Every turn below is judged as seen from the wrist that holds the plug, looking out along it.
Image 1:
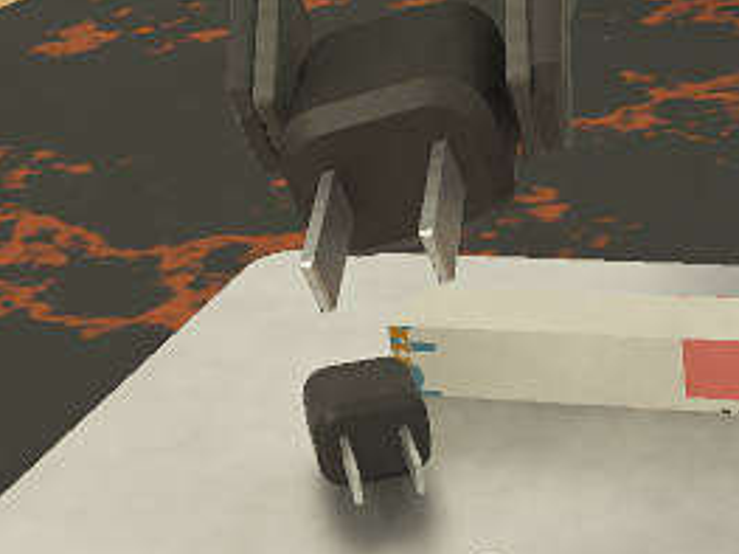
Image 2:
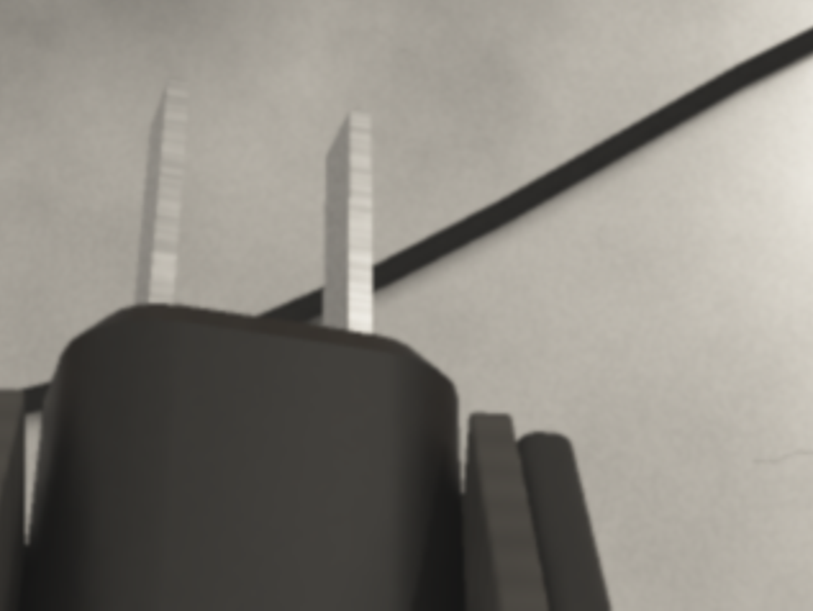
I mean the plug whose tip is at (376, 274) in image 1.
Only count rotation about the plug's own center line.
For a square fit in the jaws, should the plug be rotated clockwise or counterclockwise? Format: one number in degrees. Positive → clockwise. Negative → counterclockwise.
-12.2
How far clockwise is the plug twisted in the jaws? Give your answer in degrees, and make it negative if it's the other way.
12.2
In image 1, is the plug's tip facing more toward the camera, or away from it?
toward
